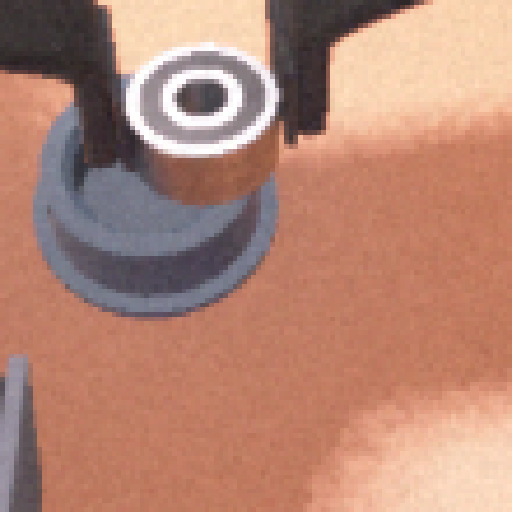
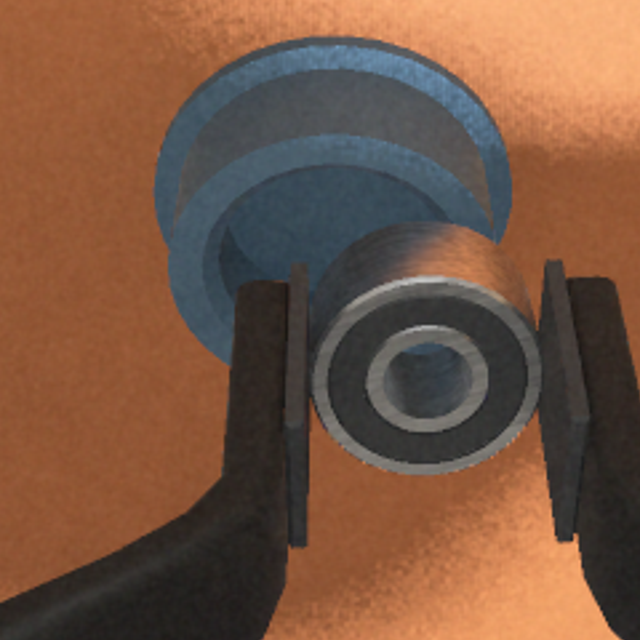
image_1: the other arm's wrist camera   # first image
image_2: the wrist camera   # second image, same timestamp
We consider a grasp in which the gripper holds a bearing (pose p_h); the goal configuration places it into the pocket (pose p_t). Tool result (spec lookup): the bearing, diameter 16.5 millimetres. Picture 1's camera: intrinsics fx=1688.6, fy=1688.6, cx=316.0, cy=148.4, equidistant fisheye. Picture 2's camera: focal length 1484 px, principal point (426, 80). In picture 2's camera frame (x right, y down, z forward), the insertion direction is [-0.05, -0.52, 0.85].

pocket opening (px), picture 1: (148, 160)
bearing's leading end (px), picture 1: (206, 148)
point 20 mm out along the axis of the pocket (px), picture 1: (133, 54)
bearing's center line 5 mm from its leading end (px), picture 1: (203, 117)
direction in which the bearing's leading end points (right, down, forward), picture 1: [0.01, 0.67, 0.75]
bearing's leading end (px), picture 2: (420, 318)
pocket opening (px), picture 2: (333, 271)
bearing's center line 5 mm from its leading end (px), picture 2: (425, 356)
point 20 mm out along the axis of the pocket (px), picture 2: (332, 469)
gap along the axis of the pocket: 3.3 mm
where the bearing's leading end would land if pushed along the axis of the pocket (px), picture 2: (418, 289)
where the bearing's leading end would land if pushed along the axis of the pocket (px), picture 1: (207, 165)
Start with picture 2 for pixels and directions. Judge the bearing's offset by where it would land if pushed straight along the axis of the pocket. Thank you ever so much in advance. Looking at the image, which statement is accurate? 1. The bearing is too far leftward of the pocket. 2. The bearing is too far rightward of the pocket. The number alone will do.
2
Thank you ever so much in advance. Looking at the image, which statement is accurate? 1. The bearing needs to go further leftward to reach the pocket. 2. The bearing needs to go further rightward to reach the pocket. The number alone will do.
1
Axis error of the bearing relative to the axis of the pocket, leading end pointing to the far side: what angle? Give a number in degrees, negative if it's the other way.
8.6
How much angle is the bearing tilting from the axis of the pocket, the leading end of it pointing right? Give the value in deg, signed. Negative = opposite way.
-0.9
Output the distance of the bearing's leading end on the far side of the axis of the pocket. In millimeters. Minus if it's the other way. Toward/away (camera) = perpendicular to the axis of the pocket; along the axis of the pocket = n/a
2.0
